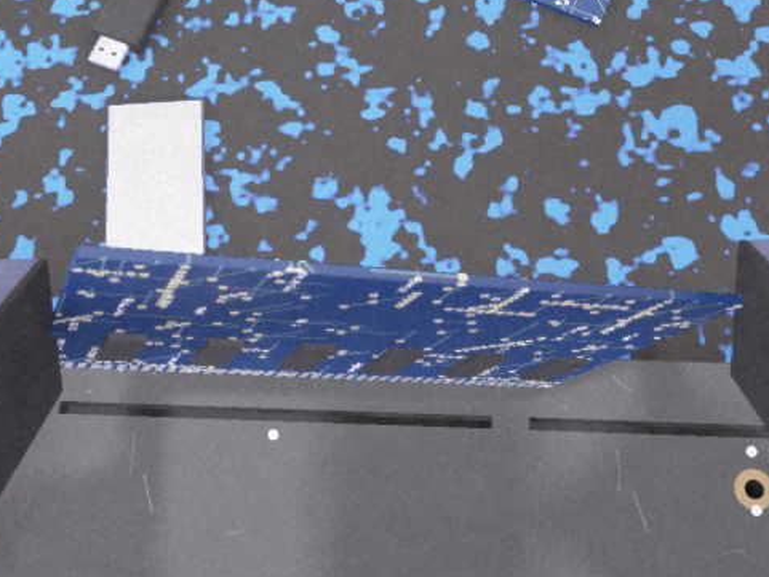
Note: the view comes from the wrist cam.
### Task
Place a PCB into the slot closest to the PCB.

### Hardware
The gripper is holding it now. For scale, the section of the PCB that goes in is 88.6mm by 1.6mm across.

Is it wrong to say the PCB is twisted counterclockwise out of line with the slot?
No
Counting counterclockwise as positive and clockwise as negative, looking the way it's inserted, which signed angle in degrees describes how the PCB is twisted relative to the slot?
3.7°
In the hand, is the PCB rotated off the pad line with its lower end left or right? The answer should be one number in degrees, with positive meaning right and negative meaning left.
-21.1
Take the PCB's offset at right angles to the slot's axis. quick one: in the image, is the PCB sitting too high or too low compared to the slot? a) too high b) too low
b
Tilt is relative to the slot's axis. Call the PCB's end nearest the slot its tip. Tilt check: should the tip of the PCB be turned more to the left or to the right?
right
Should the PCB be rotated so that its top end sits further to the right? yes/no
no
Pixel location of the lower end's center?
[310, 373]
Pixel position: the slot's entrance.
[274, 414]
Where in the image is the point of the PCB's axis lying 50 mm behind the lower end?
[423, 292]
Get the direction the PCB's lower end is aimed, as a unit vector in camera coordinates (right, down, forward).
[-0.33, 0.35, 0.88]
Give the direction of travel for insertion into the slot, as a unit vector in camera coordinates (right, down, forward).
[0.01, 0.36, 0.93]
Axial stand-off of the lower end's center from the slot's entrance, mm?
Can't tell exactly when looking along the axis: about 31 to 55 mm. A look from the side would settle it.
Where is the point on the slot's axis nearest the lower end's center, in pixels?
[251, 367]
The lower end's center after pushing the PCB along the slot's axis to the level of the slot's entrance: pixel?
[322, 419]
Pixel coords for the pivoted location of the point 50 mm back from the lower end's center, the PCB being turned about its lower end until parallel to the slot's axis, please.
[289, 291]
